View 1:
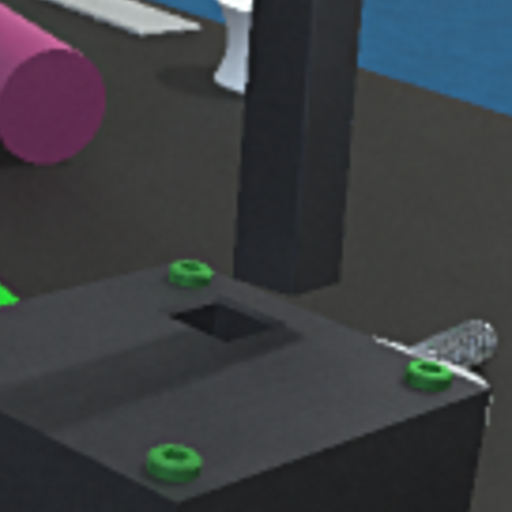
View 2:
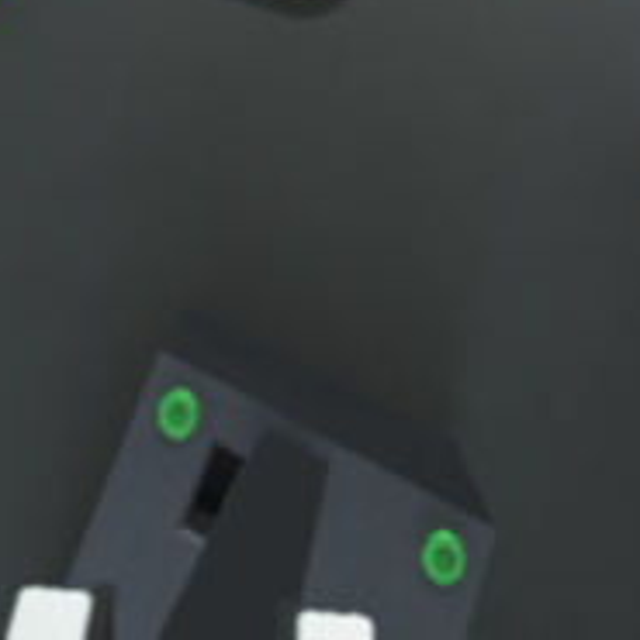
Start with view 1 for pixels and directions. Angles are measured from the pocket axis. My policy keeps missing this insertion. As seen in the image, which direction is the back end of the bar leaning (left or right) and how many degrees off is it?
Left, 4 degrees
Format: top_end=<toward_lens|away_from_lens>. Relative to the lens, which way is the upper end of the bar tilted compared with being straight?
top_end=away_from_lens
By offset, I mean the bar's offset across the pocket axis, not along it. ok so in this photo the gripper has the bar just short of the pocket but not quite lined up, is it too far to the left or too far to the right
too far to the right
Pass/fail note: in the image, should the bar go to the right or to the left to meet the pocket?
To the left
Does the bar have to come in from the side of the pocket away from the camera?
Yes
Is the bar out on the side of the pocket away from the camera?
Yes
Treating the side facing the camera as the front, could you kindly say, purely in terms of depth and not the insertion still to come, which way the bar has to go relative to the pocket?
Toward the front
